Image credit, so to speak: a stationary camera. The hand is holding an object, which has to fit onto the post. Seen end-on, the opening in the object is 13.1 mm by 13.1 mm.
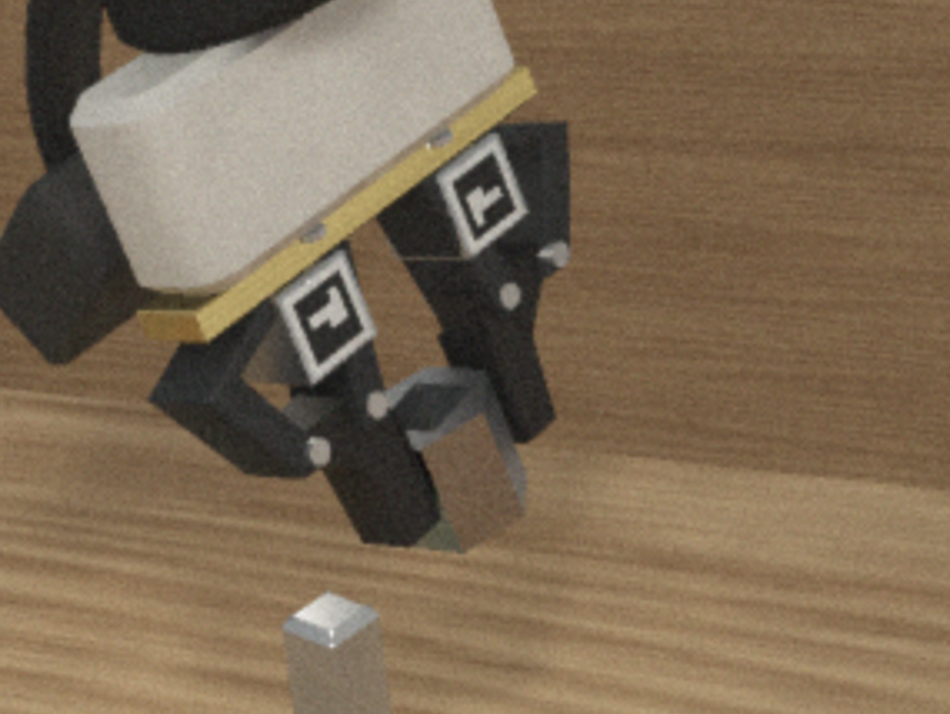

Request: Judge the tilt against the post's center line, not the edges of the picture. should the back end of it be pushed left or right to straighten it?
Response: right

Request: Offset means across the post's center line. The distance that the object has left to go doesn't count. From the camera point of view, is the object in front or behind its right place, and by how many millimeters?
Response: Behind, 22 mm

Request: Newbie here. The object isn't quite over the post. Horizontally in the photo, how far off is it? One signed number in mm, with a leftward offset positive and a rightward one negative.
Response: -26 mm

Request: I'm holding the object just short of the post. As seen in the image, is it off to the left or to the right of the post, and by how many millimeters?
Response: To the right, 26 mm

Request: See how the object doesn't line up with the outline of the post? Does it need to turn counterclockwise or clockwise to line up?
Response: clockwise

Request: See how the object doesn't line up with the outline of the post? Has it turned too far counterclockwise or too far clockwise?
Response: counterclockwise

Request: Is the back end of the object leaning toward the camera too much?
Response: Yes
